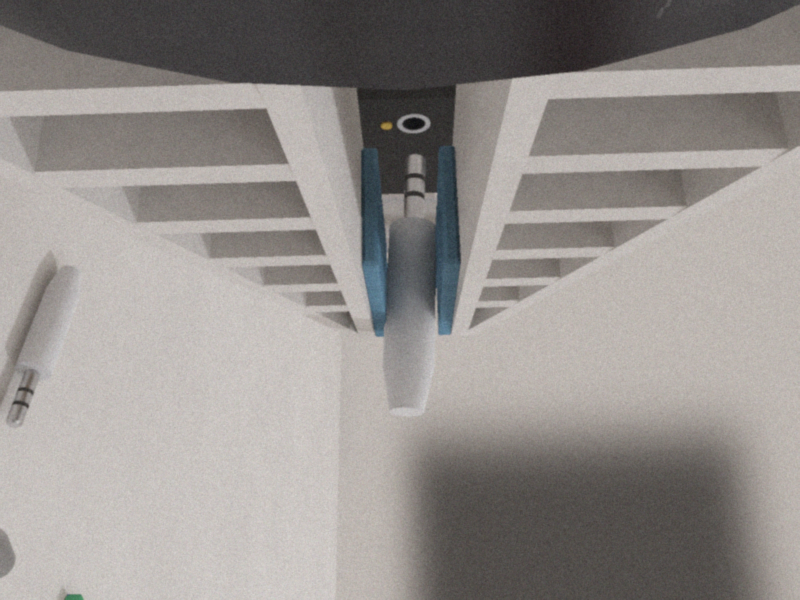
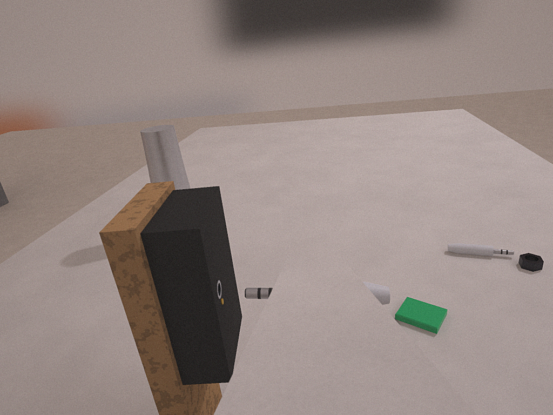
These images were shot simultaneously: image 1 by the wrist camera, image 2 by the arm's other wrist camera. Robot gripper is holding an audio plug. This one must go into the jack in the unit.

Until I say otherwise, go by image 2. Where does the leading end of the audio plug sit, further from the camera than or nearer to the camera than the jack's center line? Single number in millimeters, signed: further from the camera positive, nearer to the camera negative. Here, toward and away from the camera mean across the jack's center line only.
-2.6
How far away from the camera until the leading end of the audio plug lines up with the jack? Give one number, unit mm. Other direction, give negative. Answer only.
+2.6
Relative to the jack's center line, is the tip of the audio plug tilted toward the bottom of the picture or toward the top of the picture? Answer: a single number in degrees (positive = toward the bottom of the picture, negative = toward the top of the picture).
-5
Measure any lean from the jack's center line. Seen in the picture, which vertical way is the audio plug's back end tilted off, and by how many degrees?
Down, 5°
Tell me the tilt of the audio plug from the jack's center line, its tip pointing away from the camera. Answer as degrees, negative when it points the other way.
+1
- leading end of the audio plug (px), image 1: (415, 157)
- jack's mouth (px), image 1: (413, 123)
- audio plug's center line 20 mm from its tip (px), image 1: (411, 261)
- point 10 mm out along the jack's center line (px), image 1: (415, 172)
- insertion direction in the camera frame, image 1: [-0.02, -0.94, 0.34]
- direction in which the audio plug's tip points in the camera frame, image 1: [0.04, -0.92, 0.39]
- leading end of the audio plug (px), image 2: (245, 293)
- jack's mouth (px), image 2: (219, 289)
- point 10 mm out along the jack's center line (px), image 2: (249, 287)
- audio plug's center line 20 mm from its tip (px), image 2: (307, 294)
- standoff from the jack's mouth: 9.0 mm
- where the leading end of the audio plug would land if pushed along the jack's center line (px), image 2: (217, 295)
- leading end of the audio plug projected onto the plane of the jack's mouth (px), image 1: (414, 113)
